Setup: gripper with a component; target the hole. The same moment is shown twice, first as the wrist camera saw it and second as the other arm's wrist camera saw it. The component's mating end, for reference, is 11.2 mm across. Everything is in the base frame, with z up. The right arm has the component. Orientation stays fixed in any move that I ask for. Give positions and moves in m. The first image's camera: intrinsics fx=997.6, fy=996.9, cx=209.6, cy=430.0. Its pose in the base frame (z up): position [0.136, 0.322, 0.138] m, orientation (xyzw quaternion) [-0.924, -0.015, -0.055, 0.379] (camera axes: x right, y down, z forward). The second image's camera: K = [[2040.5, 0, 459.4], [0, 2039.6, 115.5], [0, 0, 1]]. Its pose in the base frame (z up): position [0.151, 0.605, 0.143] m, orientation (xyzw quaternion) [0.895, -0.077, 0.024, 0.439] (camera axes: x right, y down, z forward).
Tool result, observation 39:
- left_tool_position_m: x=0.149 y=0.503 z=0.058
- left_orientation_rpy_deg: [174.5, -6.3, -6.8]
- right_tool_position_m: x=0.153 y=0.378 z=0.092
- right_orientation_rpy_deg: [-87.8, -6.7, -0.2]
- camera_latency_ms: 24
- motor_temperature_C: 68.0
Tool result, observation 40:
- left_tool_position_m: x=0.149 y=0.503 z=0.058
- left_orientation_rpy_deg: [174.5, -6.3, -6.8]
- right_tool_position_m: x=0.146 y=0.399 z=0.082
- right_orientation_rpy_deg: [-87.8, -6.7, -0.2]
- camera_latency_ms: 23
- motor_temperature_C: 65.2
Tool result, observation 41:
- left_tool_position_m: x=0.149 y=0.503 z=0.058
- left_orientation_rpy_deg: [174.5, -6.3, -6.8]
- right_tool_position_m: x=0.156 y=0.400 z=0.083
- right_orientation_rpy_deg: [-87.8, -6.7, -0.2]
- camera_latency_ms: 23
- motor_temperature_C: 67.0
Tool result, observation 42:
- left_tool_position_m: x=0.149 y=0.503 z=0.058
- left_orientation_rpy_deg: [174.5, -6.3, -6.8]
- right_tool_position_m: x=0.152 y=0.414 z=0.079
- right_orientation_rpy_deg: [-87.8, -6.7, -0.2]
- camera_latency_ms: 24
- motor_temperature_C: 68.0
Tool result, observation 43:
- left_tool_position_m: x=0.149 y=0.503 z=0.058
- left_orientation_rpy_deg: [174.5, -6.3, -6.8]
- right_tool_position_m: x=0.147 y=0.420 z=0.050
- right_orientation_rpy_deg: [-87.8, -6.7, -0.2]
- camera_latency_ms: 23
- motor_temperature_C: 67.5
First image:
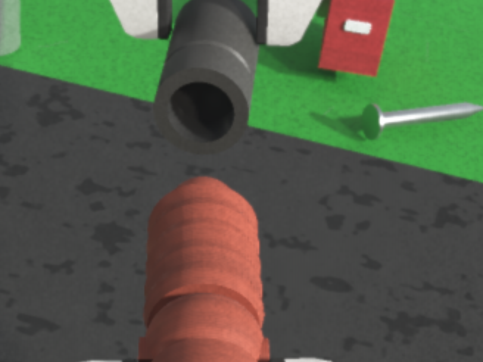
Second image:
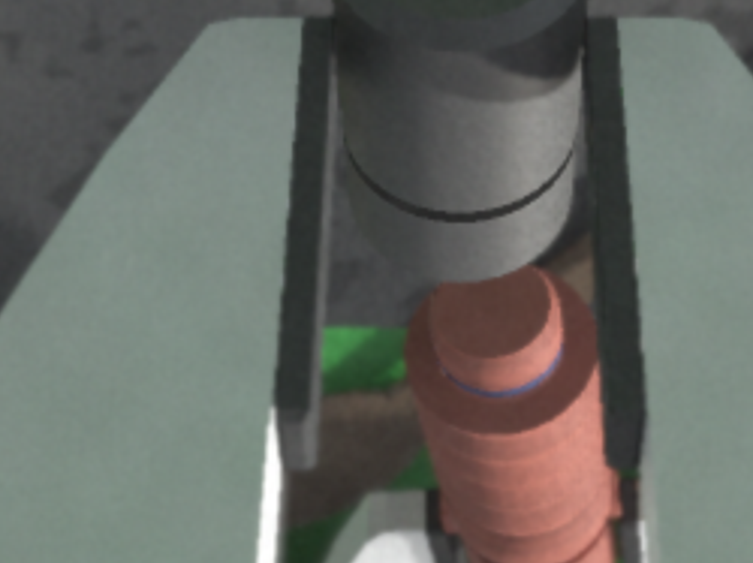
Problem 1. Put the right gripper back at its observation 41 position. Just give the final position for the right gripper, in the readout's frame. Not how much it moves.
x=0.156 y=0.400 z=0.083
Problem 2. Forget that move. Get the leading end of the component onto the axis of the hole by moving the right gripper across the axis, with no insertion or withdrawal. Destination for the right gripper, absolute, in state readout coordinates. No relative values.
x=0.144 y=0.420 z=0.052
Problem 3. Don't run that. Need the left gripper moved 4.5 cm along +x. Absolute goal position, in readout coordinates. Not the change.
x=0.194 y=0.503 z=0.058
